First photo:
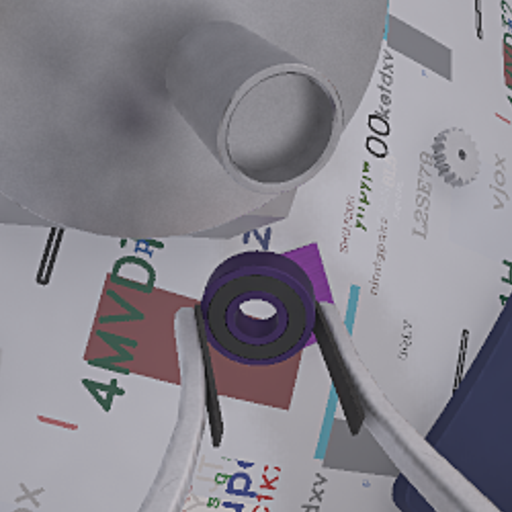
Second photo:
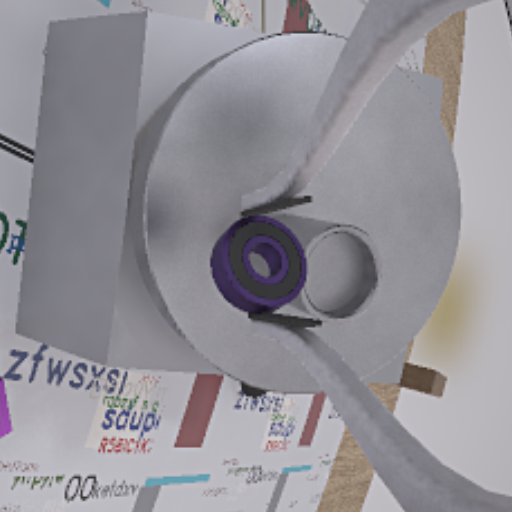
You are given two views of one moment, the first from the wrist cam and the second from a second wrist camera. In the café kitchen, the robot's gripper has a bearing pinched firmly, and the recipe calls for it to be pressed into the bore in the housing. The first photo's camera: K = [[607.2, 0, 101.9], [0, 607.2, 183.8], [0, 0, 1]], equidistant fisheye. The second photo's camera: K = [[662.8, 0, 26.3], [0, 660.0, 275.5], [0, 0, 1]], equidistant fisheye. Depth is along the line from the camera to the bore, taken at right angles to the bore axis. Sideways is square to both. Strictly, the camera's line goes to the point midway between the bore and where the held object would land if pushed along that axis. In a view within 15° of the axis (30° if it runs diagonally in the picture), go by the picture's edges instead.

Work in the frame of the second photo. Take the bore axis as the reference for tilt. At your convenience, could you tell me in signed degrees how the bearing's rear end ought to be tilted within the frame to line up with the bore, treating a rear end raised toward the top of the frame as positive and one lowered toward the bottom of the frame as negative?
-28°
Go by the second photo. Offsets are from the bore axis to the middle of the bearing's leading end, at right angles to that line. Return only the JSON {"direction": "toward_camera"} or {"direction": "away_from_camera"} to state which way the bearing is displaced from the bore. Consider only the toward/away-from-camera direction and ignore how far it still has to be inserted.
{"direction": "toward_camera"}
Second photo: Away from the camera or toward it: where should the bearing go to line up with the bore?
Away from it
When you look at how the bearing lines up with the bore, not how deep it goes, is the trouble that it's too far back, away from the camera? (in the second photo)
No
